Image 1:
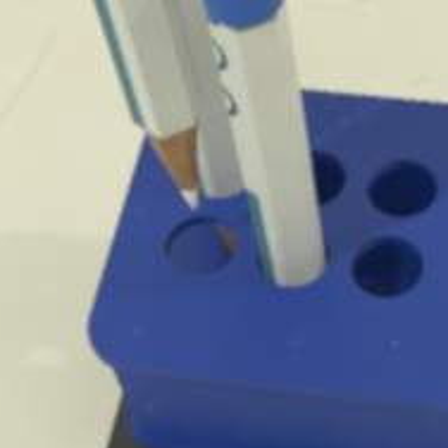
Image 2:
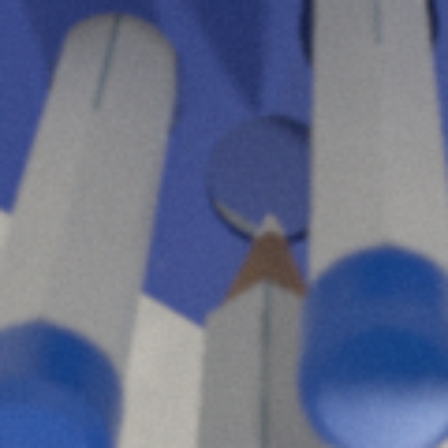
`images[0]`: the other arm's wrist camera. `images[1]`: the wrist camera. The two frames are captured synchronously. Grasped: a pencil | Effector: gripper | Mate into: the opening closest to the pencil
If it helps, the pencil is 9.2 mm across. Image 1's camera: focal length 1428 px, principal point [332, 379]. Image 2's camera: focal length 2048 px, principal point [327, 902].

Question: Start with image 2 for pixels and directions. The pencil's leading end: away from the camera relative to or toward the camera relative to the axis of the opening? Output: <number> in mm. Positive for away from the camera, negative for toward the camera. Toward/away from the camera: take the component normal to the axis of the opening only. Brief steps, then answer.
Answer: Image 2: leading end at [270, 221], opening at [272, 182]
Image 1: leading end at [194, 205], opening at [201, 245]
Let g be the gap along the axis, d the offset away from image 2's camera, and s the offset to the right in image 2
s ≈ 0.0 mm
In image 2 it looks 2.7 mm out along the axis: 0.35 g + 0.94 d = 2.7
In image 1 it looks 5.5 mm out along the axis: 0.57 g - 0.03 d - 0.82 s = 5.5
Solving: g = 9.6 mm, d = -0.7 mm
So: -0.7
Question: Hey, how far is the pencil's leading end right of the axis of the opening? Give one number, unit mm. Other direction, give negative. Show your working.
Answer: Leading end at [270, 221], opening at [272, 182]
Gap along the axis ≈ 9.6 mm
Pushed straight in, it lands at [273, 173]
Its miss has a component of 0.5 px right
Scale that way ≈ 12.92 px/mm
Offset = 0.5 / 12.92 = 0.0 mm
So: 0.0
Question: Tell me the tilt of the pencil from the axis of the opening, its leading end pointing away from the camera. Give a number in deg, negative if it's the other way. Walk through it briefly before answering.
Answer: If it were straight, the pencil would be seen about 21° from end-on
It's seen about 22° from end-on
Its rear end leans 22 - 21 = 1° away from the camera, so its leading end points toward the camera
So: -1
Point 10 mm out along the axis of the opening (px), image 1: [189, 205]
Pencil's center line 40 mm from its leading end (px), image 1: [137, 7]
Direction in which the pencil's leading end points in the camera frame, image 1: [0.08, 0.46, 0.89]
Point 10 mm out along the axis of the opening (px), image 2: [269, 232]
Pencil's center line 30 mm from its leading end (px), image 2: [267, 406]
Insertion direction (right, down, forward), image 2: [0.00, -0.64, 0.77]
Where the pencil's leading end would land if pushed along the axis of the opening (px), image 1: [205, 244]
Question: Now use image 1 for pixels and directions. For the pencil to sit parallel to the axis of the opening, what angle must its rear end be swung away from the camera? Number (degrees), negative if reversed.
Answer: 1
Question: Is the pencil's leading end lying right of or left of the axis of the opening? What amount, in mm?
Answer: Right, 0.7 mm
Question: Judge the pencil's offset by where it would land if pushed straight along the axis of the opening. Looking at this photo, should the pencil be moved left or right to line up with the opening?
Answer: It should be moved left.
